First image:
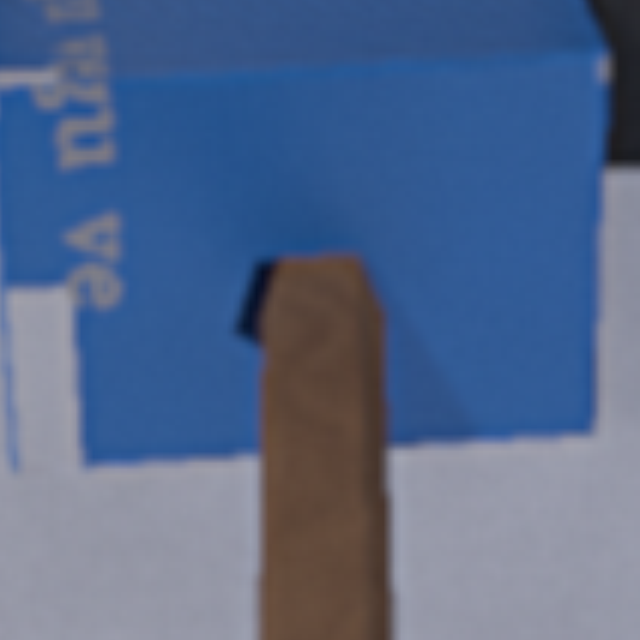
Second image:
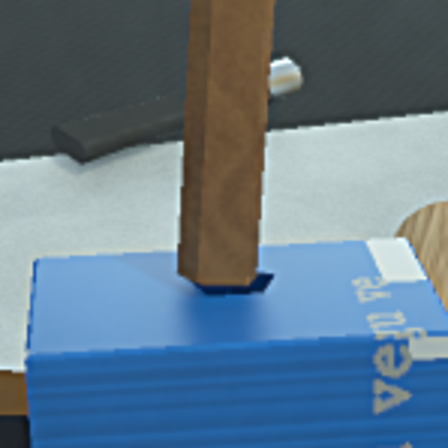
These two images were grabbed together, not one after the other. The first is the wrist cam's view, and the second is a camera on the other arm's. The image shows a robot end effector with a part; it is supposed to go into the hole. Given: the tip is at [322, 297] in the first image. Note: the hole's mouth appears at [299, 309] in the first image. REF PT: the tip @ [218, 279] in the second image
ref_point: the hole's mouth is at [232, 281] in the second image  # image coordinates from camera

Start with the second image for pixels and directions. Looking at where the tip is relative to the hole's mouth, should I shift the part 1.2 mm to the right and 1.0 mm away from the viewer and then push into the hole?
Not yet. Swing the part's rear end 5° to the left and 9° toward the viewer, pivoting on its tip. Twist it 3° clockwise, as seen from its rear end. Then make that move, and slide it straight in.
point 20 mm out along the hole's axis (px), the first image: [338, 479]
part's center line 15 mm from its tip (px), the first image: [323, 459]
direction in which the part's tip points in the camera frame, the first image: [0.00, -0.65, 0.76]
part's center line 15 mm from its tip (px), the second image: [228, 99]
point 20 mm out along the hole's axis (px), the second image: [224, 47]
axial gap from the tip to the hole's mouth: 0.7 mm
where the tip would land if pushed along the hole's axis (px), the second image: [218, 286]
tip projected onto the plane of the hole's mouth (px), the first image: [321, 292]
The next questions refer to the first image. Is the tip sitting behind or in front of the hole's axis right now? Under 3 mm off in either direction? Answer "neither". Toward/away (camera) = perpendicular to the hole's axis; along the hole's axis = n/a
neither
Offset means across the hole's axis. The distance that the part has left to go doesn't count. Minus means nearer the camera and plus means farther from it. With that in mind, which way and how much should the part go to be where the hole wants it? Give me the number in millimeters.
+0.7 mm
